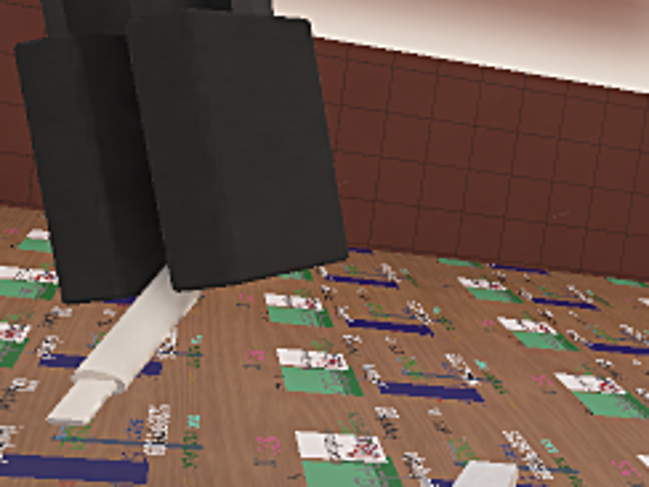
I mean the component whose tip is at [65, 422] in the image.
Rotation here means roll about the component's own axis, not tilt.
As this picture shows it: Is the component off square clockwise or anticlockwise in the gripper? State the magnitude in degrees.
9 degrees clockwise
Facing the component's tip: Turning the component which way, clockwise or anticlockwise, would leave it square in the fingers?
Anticlockwise
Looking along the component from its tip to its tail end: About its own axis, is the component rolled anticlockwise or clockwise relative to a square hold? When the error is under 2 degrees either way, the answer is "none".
Clockwise
